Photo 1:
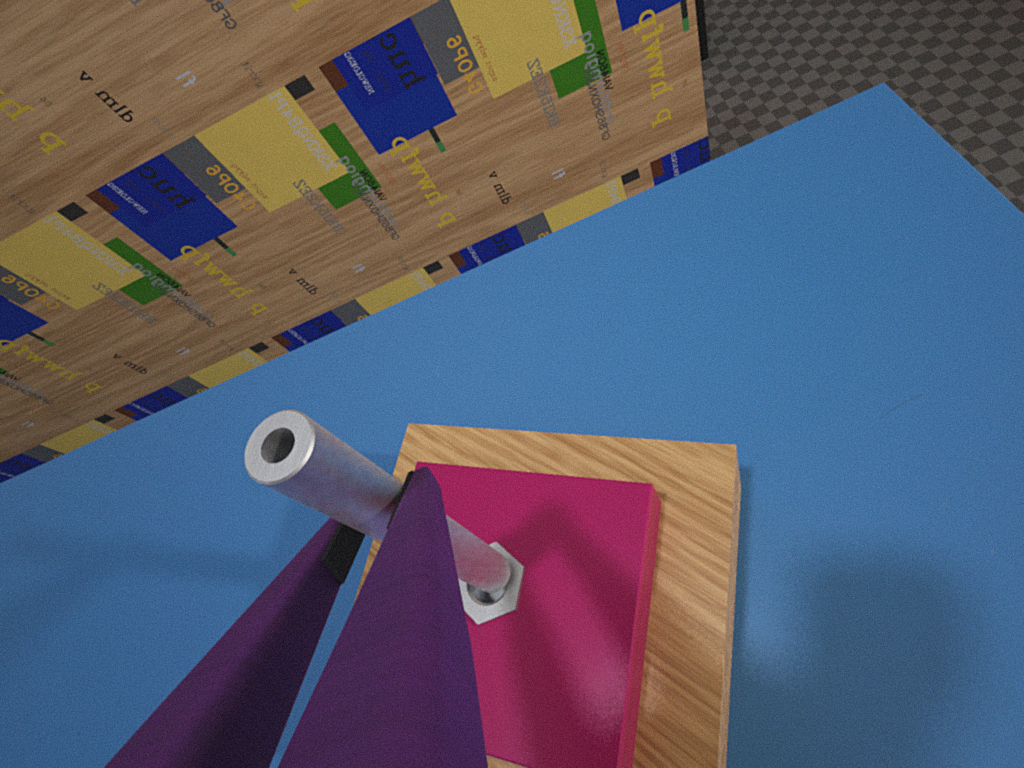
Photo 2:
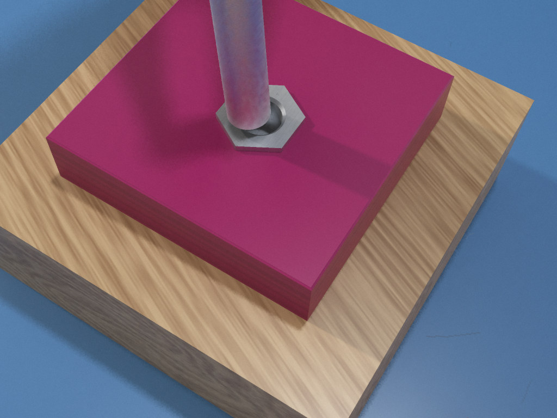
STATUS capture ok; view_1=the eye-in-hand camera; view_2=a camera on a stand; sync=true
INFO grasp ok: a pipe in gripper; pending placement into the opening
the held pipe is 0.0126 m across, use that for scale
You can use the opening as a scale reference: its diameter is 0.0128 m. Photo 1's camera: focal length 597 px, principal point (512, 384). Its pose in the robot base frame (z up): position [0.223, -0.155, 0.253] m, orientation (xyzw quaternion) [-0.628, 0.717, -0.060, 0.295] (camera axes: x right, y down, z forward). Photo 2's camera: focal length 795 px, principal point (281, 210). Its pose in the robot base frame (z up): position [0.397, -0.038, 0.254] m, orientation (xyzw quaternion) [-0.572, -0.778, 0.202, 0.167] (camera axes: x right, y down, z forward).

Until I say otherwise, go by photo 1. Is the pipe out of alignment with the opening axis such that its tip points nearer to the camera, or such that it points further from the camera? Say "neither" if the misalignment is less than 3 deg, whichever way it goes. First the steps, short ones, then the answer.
Tip at (491, 571)
50 mm back along its center line: (431, 536)
If it were straight, that would be at (416, 532)
The difference has a component of 14.7 px nearer to the camera
At about 3.41 px/mm, that's 14.7 / 3.41 = 4.3 mm
Its back end leans asin(4.3 / 50) = 5° that way, so its tip points further from the camera
Answer: further
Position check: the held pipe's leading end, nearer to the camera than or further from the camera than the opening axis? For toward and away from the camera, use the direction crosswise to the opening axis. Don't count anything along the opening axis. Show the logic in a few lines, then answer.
Photo 1: tip at (491, 571), opening at (487, 581)
Photo 2: tip at (248, 112), opening at (260, 115)
Let g be the gap along the axis, d the offset away from photo 1's camera, and s the offset downward in photo 1
s ≈ -3.4 mm
In photo 1 it looks 0.0 mm out along the axis: 0.42 g + 0.91 d + 0.02 s = 0.0
In photo 2 it looks 0.7 mm out along the axis: 0.6 g - 0.58 d + 0.54 s = 0.7
Solving: g = 3.0 mm, d = -1.3 mm
Answer: nearer
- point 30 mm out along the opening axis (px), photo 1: (446, 562)
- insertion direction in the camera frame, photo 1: [0.35, 0.46, 0.82]
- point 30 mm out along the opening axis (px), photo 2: (261, 43)
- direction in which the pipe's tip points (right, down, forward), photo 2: [0.04, 0.55, 0.83]
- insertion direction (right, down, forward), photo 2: [-0.03, 0.50, 0.86]
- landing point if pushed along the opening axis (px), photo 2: (249, 118)
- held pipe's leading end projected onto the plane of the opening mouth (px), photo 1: (495, 573)
